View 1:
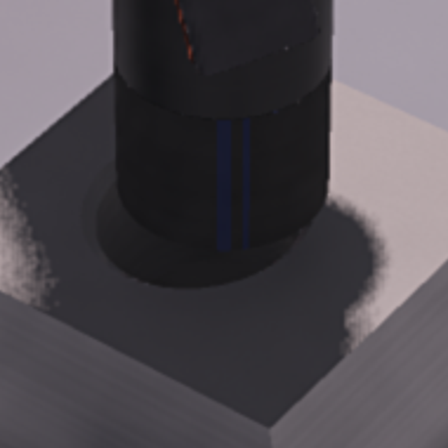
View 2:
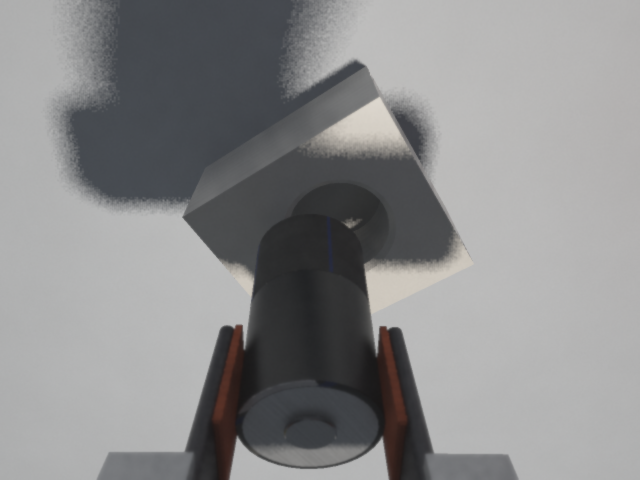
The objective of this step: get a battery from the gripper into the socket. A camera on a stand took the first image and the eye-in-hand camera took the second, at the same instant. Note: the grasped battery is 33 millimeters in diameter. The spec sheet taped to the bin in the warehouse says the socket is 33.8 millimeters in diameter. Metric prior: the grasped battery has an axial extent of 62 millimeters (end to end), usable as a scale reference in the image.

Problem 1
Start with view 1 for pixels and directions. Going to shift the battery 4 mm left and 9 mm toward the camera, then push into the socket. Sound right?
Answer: No. That move goes the wrong way. Tilt the battery's rear end 6 deg left, pivoting on its tip. Shift the battery 4 mm left and 9 mm away from the camera. Then slide it straight in.
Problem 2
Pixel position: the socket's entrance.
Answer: (198, 206)
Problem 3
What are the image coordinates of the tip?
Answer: (223, 183)
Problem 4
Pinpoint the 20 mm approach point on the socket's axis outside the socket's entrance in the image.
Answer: (185, 111)
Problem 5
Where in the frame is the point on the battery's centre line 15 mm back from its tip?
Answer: (223, 107)
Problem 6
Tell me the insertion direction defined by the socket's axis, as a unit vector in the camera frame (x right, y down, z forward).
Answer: [0.05, 0.69, 0.72]
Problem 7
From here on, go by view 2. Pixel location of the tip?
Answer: (310, 256)
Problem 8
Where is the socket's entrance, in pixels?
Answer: (339, 231)
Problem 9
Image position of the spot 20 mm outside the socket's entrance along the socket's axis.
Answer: (342, 264)
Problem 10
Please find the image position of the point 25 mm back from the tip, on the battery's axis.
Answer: (310, 313)
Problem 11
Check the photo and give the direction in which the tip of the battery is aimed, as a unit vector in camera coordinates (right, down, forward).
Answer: [-0.02, -0.59, 0.80]
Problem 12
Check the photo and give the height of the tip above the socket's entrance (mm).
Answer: 12
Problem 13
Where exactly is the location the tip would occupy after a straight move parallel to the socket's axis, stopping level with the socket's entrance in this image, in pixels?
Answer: (310, 237)
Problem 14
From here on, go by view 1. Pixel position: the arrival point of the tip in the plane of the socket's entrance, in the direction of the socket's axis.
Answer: (231, 240)
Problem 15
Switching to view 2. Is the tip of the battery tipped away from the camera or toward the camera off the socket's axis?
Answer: toward
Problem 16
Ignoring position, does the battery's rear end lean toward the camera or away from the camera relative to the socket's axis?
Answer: away
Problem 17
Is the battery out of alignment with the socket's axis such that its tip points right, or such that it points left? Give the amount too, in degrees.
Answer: 0 deg
